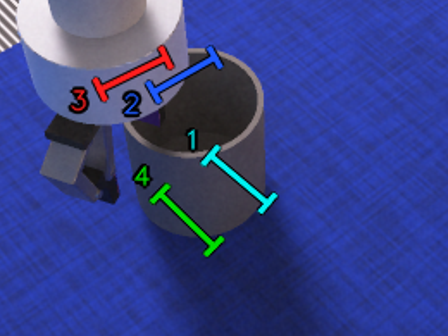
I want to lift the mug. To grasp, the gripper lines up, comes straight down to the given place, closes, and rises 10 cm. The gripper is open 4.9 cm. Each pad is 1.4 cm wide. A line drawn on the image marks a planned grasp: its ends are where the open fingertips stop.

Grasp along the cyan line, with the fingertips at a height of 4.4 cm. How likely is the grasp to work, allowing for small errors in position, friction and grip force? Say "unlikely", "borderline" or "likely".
likely
